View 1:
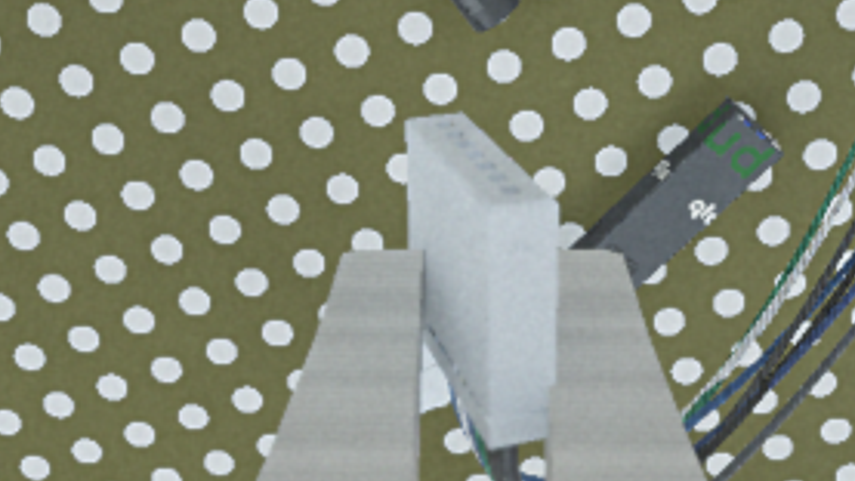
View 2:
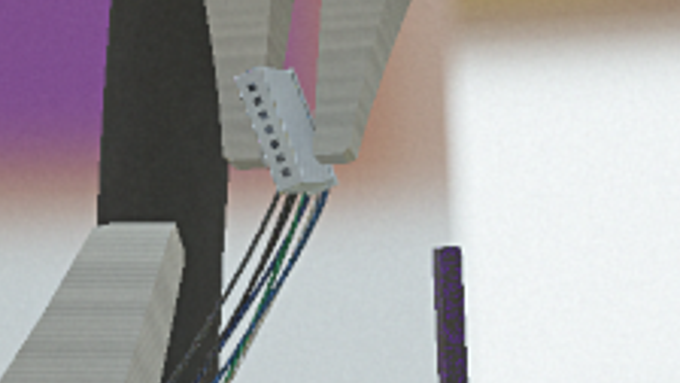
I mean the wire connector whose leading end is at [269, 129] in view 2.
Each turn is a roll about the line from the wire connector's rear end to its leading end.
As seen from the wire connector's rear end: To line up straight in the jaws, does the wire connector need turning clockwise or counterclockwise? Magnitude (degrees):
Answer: 19° counterclockwise
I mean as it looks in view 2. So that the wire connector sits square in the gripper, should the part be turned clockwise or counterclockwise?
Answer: Clockwise
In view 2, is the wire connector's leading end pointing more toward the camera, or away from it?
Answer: Toward
